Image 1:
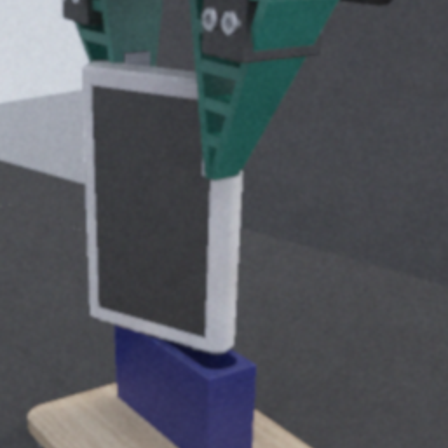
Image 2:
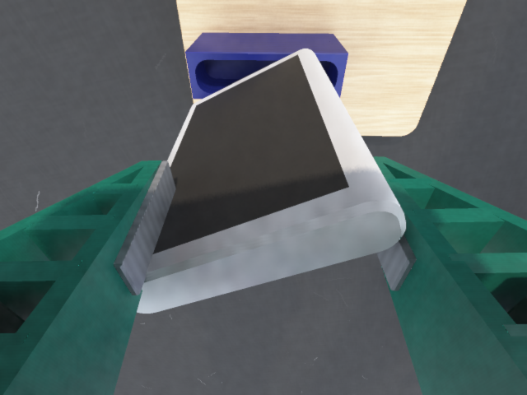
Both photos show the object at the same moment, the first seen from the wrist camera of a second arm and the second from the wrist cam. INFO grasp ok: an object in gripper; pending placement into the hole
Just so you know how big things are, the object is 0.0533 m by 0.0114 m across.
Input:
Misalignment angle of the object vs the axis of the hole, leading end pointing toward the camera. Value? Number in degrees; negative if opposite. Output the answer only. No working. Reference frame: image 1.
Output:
-2
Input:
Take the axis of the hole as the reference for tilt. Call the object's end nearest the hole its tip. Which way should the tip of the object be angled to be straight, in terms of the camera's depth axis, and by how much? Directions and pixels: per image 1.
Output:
Toward the camera, 2°
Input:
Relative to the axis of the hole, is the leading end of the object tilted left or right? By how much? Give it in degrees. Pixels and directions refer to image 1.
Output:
left, 1°
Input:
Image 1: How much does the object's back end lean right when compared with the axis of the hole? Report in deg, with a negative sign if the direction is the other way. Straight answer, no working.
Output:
+1
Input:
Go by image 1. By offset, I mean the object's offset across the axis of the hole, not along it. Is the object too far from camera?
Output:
Yes
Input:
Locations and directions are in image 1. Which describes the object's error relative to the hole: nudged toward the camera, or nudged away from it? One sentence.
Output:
It's nudged away from the camera.
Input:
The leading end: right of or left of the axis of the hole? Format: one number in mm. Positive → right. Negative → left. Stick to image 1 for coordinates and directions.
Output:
-7
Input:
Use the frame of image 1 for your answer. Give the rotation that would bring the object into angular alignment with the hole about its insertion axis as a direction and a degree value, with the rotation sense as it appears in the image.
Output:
clockwise 26 deg
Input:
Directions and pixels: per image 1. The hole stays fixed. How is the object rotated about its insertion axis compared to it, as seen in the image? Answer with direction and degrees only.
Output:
counterclockwise 26 degrees
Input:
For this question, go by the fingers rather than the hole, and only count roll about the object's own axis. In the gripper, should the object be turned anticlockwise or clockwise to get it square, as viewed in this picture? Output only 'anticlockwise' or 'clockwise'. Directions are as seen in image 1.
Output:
clockwise
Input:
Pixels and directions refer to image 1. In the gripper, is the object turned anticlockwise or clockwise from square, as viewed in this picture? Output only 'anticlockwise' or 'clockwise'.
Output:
anticlockwise
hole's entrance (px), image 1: (180, 336)
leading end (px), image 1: (159, 329)
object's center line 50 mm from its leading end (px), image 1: (160, 182)
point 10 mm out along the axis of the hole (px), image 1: (180, 308)
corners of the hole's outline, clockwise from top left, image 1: (123, 313), (154, 305), (244, 362), (210, 372)
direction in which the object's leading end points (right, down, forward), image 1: [0.00, 0.88, 0.47]
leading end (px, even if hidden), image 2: (251, 90)
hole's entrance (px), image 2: (266, 77)
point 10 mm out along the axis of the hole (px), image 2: (265, 87)
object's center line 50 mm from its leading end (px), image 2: (247, 162)
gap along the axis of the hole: 1 mm
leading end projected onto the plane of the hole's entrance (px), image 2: (251, 89)
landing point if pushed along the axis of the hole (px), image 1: (159, 333)
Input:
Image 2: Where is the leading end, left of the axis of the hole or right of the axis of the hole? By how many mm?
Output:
left, 5 mm
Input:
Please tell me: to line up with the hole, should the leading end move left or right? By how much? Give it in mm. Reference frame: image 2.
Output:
right, 5 mm
